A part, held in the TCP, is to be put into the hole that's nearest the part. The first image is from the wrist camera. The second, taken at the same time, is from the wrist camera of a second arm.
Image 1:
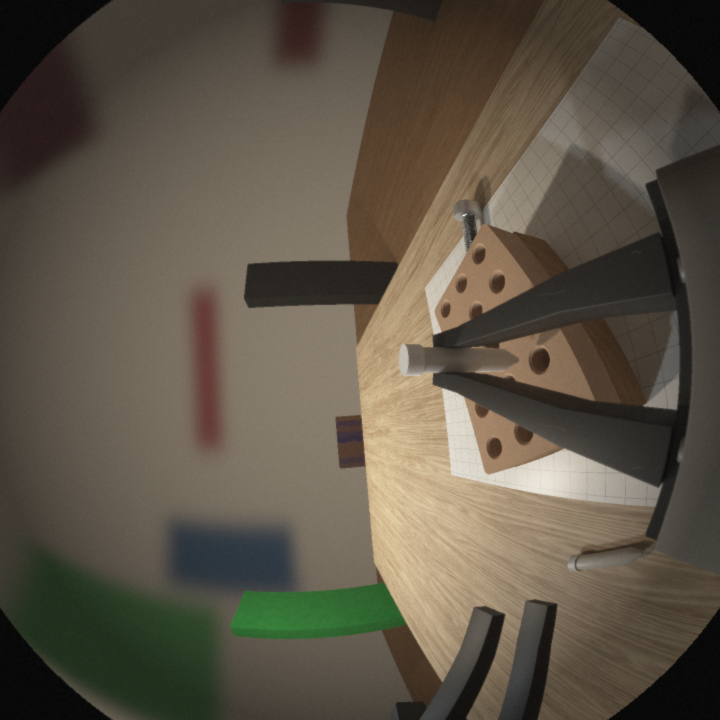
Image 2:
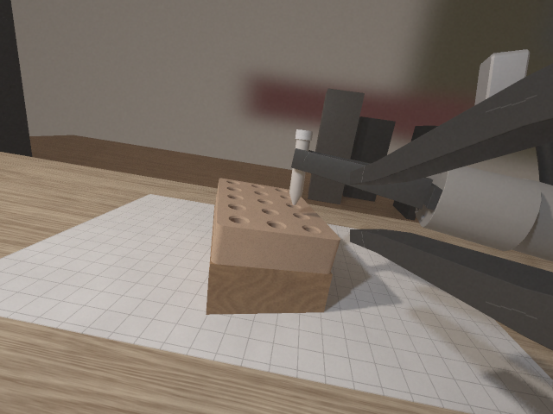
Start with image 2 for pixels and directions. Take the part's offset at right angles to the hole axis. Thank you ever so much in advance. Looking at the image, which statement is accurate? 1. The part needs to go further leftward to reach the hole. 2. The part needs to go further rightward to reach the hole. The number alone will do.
2
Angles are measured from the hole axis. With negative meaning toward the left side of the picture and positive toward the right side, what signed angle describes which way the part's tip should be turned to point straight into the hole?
-6°
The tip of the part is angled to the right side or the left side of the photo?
It is angled to the right side.
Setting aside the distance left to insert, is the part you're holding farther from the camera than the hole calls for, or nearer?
Farther
